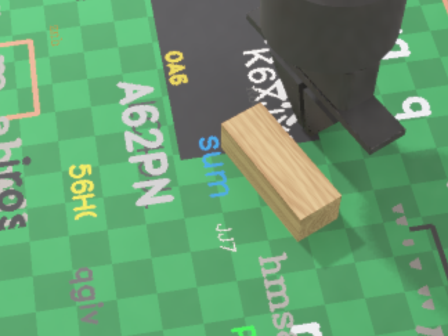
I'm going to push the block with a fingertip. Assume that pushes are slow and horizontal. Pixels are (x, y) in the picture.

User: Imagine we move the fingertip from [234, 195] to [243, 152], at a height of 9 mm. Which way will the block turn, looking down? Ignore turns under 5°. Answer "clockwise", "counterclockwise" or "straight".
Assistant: clockwise
